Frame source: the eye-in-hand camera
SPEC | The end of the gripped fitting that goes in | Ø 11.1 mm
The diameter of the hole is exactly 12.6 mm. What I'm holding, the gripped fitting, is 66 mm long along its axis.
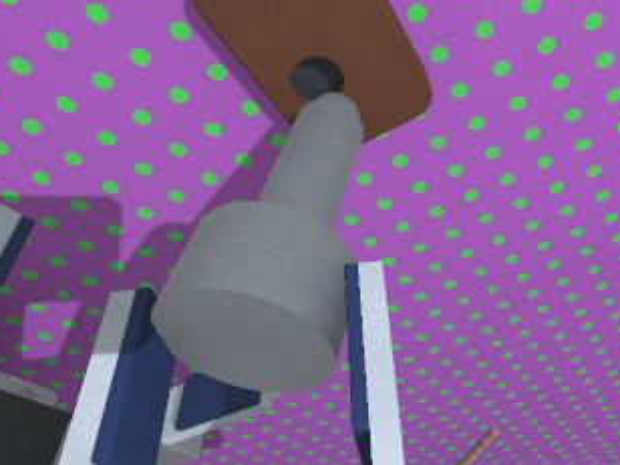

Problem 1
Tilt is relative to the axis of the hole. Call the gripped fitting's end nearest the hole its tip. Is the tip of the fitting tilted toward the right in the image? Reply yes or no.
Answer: yes

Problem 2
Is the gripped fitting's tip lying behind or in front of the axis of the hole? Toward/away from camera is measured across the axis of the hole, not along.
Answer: behind

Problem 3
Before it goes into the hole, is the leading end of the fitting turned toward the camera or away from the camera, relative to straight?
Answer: toward

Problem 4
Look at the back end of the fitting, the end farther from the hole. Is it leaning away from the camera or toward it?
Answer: Away

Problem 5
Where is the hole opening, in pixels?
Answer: x=317, y=80

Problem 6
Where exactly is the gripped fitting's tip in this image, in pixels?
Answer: x=336, y=111

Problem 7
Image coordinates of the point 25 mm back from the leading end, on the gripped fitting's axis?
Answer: x=309, y=181

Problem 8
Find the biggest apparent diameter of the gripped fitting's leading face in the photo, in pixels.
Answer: 45

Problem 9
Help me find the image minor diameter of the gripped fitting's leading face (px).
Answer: 35

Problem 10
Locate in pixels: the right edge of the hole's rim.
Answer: x=344, y=80

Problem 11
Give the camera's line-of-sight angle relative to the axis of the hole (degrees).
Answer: 31.1

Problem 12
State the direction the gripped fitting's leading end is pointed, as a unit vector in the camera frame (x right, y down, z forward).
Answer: [0.14, -0.73, 0.67]

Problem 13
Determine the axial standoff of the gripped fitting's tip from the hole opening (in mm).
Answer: 7

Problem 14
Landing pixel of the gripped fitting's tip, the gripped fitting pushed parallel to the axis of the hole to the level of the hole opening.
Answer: x=335, y=95

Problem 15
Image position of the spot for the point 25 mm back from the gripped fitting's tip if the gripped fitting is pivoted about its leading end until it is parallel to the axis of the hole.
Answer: x=340, y=180
